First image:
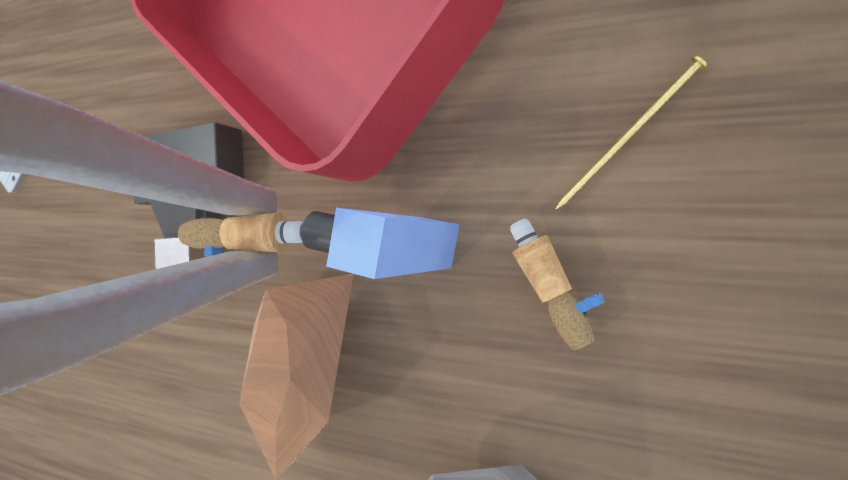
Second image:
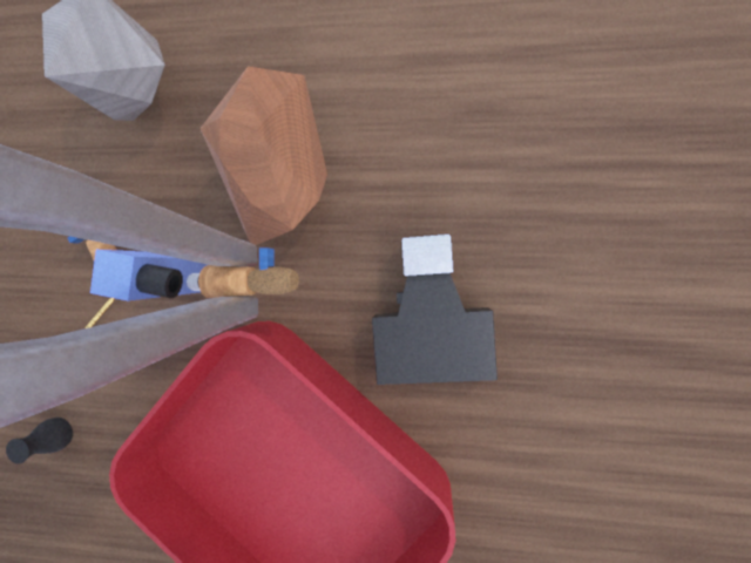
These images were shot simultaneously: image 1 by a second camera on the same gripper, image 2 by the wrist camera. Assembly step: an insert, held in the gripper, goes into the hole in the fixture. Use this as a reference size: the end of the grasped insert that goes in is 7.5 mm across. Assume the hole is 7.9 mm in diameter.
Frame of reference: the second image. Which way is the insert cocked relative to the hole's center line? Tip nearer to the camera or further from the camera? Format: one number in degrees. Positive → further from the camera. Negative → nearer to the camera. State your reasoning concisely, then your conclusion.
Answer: If it were straight, the insert would be seen about 61° from end-on
It's seen about 51° from end-on
Its rear end leans 61 - 51 = 10° nearer to the camera, so its tip points further from the camera
Answer: 10

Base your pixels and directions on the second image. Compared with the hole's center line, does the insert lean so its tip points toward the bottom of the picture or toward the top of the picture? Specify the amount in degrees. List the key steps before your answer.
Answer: Tip at (191, 282)
30 mm back along its center line: (253, 280)
If it were straight, that would be at (257, 295)
The difference has a component of 12.7 px toward the top of the picture
At about 2.4 px/mm, that's 12.7 / 2.4 = 5.3 mm
Its rear end leans asin(5.3 / 30) = 10° that way, so its tip points toward the bottom of the picture
Answer: down, 10°

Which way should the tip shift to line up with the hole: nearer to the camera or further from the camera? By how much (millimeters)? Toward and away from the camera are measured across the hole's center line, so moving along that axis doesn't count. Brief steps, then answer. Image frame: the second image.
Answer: The second image: tip at (191, 282), hole at (174, 283)
The first image: tip at (303, 232), hole at (313, 229)
Let g be the gap along the axis, d the offset away from the second image's camera, and s the offset downward in the second image
s ≈ -2.3 mm
In the second image it looks 6.5 mm out along the axis: 0.85 g + 0.52 d = 6.5
In the first image it looks 3.0 mm out along the axis: 0.82 g - 0.56 d + 0.15 s = 3.0
Solving: g = 6.0 mm, d = 2.8 mm
Answer: nearer, 2.8 mm
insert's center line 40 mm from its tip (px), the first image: (205, 233)
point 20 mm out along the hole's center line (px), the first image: (266, 219)
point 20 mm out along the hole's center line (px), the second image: (218, 292)
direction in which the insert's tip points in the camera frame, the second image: [-0.96, 0.01, 0.27]
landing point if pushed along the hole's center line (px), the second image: (179, 279)
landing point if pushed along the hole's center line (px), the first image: (317, 235)

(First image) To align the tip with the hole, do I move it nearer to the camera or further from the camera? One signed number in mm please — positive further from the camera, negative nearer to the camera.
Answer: -3.2

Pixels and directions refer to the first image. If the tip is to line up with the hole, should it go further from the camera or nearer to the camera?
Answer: nearer
